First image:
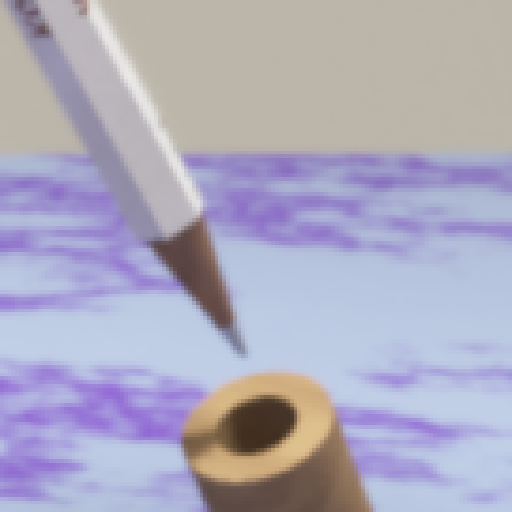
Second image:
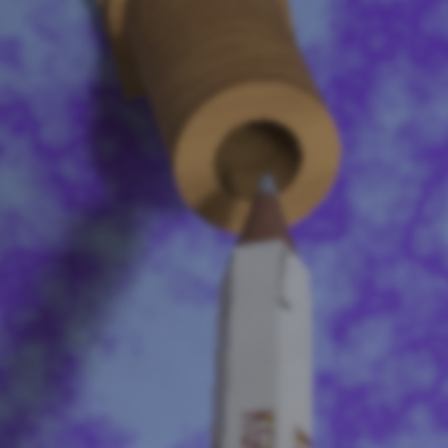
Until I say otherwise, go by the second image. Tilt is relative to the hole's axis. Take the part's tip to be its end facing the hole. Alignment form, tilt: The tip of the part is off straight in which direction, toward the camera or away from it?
The tip is off straight by 4° away from the camera.

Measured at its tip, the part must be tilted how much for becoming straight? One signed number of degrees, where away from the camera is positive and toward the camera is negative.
-4°

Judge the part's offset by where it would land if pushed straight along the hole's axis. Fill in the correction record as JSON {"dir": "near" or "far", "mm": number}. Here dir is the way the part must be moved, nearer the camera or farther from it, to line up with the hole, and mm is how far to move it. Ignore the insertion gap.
{"dir": "far", "mm": 2.9}

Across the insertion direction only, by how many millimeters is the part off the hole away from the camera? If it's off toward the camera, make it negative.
-2.9 mm

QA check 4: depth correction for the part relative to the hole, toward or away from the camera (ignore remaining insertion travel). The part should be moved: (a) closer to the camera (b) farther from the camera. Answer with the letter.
b

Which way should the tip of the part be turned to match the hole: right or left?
Left

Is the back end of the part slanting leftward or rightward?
It slants leftward.

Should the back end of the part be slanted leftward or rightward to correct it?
It should be slanted rightward.
